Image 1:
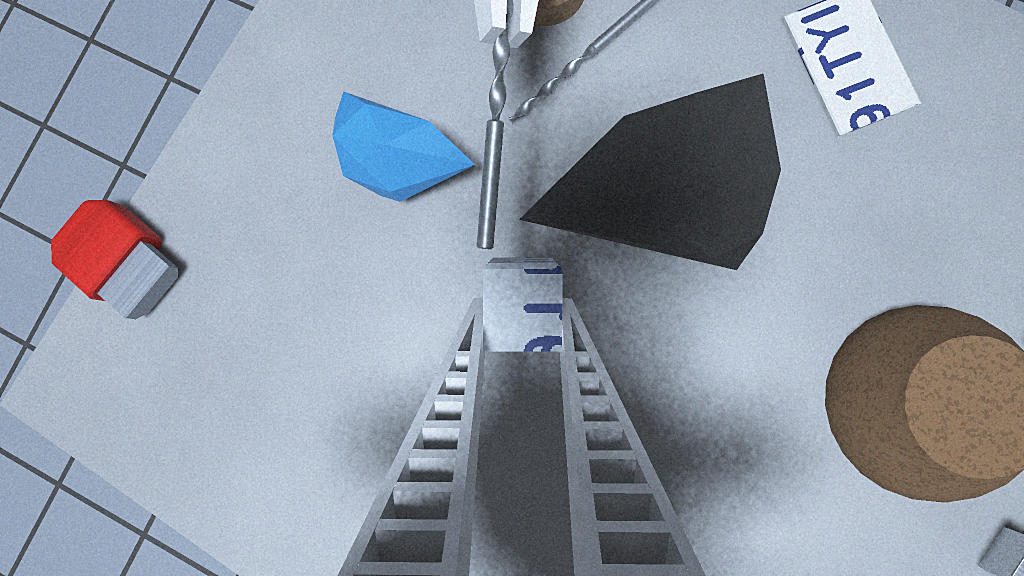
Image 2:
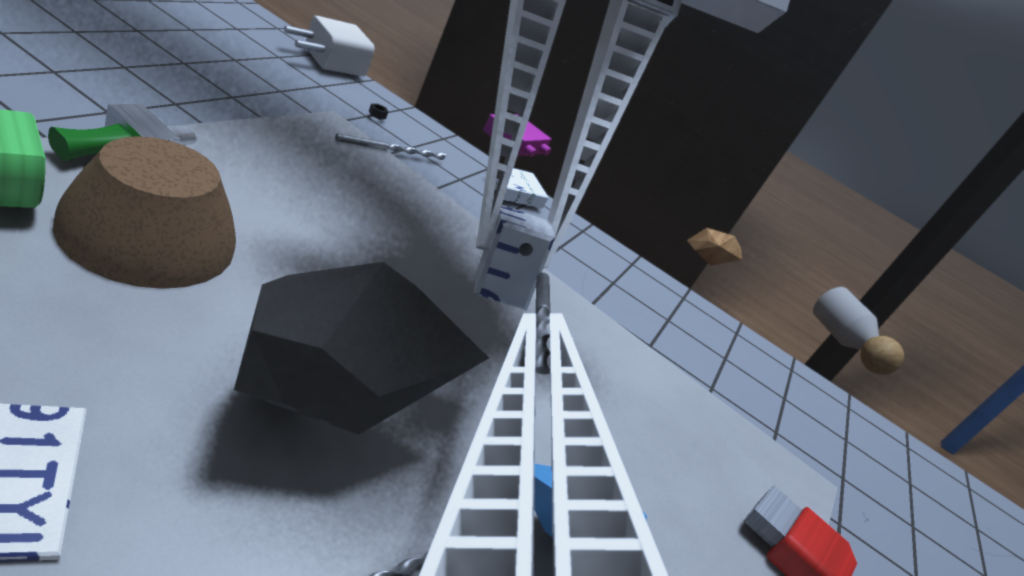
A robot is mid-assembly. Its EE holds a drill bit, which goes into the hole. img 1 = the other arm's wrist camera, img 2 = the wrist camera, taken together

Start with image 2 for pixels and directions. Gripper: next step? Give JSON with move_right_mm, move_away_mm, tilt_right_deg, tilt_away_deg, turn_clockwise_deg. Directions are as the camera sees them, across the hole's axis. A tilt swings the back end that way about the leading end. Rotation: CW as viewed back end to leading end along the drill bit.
{"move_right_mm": -3.3, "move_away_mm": -9.0, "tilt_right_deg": 4, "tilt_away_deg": 4, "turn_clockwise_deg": 0}
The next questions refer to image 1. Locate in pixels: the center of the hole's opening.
(516, 261)
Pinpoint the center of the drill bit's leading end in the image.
(484, 248)
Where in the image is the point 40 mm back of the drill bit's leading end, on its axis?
(499, 70)
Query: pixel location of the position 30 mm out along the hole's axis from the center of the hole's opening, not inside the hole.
(517, 123)
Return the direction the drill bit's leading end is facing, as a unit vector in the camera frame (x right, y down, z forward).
[-0.09, 0.99, 0.11]
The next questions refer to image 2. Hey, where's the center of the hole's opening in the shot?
(525, 249)
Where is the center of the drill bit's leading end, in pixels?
(542, 278)
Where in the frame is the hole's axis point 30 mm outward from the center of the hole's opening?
(532, 285)
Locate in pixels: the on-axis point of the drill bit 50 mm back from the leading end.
(542, 344)
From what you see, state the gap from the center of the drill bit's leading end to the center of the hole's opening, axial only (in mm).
2.7 mm
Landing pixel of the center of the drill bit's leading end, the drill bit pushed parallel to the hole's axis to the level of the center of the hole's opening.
(542, 275)
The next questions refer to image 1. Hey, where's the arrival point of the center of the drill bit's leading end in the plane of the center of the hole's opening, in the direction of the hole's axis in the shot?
(484, 260)
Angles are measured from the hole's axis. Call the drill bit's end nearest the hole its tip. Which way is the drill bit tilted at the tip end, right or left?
Left
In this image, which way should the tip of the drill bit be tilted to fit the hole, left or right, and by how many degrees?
Right, 5.0 degrees
